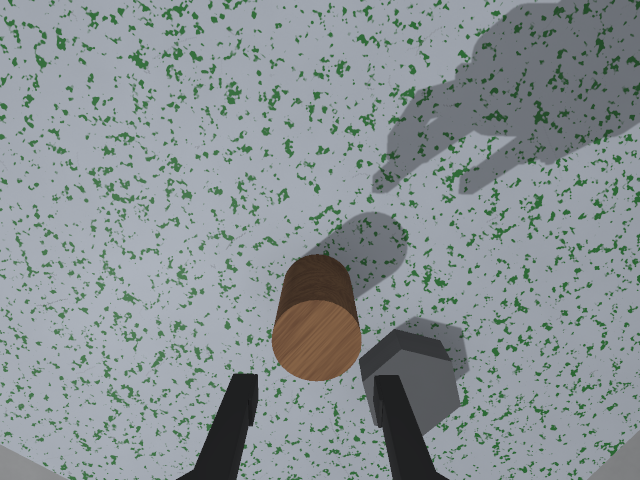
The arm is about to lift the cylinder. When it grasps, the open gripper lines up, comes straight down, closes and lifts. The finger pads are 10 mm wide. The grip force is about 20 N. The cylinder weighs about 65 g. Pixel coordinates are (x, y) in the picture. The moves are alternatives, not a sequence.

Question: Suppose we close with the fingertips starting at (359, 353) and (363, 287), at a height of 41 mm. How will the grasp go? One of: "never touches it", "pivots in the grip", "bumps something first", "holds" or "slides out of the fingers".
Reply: slides out of the fingers

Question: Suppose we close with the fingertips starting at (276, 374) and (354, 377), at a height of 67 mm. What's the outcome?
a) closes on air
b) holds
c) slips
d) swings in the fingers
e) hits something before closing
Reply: c
